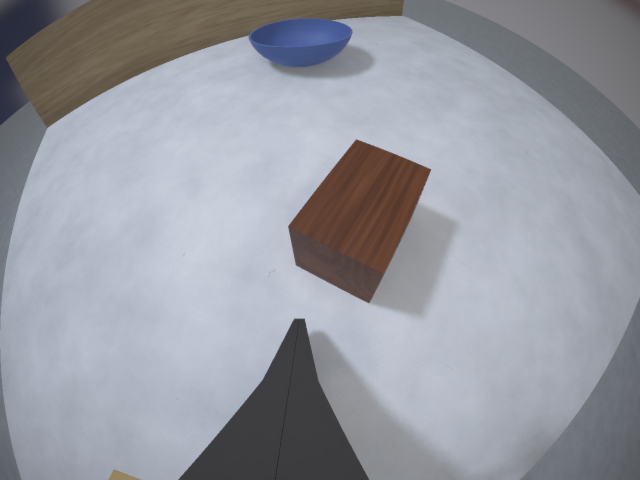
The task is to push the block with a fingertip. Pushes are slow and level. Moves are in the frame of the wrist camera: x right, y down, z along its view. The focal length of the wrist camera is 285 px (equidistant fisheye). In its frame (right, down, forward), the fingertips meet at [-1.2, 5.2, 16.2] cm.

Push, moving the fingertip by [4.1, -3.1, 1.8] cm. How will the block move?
It slides, and turns counterclockwise by about 15° (seen from above).

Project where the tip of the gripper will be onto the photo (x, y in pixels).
[366, 273]
